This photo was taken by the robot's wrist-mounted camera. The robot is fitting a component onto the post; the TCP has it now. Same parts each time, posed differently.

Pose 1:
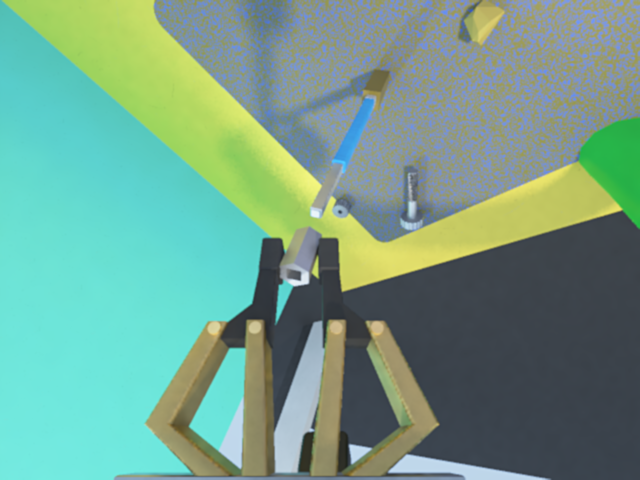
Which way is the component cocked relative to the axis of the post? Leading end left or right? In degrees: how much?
2 deg left
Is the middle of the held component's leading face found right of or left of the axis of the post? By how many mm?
2.1 mm right
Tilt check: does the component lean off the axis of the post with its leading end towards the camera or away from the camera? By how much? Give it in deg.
6 deg away

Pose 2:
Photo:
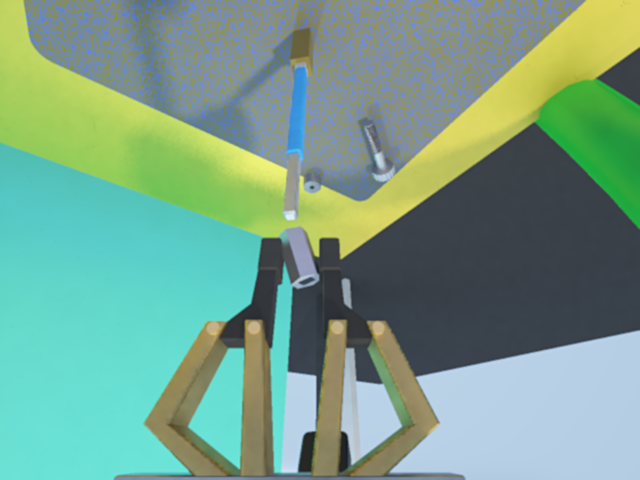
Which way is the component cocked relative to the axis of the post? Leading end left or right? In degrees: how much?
19 deg left
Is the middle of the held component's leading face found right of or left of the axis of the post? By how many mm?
1.6 mm right
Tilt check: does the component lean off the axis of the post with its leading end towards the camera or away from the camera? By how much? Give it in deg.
4 deg towards
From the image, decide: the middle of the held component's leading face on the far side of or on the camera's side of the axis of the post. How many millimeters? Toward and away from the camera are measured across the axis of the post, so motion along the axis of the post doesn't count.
0.2 mm to the far side

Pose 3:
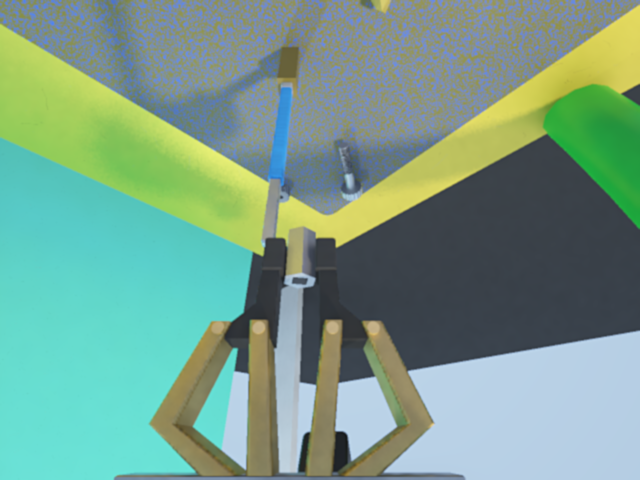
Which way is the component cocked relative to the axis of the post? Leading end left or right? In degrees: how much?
0 deg
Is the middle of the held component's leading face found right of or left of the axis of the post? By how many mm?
16.4 mm right
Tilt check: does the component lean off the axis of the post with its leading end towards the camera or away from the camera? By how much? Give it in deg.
0 deg
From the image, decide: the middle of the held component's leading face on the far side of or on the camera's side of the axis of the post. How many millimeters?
12.0 mm to the camera's side

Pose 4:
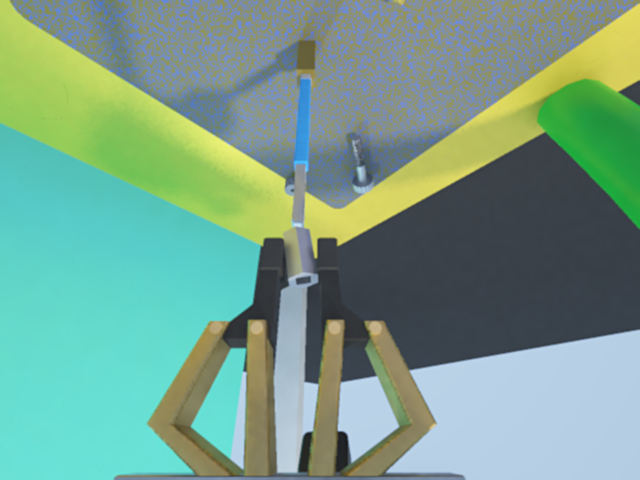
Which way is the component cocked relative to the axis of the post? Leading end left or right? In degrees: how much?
10 deg left
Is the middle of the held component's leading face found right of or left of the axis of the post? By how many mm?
0.4 mm left
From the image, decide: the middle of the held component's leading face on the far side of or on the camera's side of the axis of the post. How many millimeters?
8.6 mm to the camera's side

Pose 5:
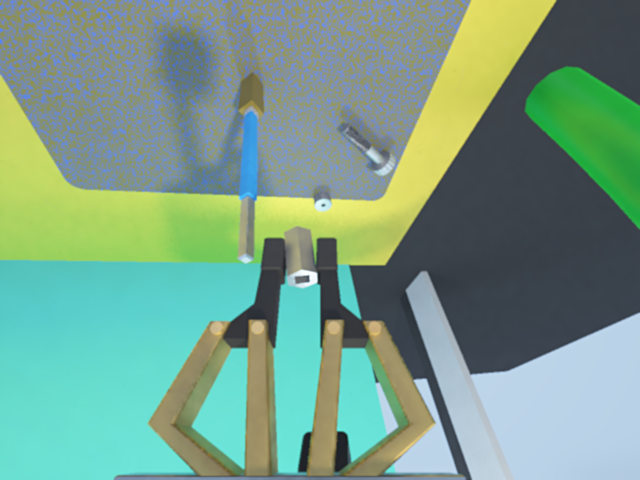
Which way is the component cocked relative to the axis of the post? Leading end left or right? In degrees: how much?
0 deg
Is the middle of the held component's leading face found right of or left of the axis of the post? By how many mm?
26.6 mm right
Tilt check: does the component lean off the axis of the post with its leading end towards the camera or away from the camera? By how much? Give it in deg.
0 deg
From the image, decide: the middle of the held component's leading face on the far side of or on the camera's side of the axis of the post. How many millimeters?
21.0 mm to the camera's side

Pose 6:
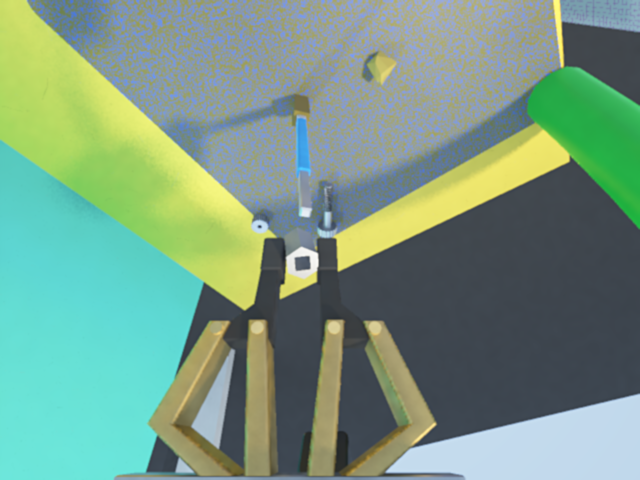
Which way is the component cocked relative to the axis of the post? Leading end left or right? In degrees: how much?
5 deg left
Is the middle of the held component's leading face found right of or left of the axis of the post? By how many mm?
4.4 mm left
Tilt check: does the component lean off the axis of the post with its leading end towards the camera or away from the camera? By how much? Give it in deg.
19 deg away
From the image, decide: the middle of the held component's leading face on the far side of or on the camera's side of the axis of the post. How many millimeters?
3.3 mm to the camera's side

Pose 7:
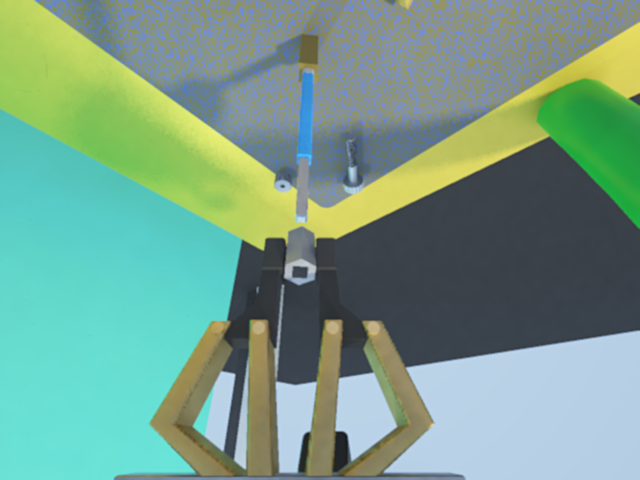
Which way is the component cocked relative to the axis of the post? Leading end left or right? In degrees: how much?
1 deg left
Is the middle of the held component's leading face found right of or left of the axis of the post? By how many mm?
0.3 mm right
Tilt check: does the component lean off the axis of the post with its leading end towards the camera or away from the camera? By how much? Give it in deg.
19 deg away
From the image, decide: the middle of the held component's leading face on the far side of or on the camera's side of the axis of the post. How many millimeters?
2.0 mm to the camera's side
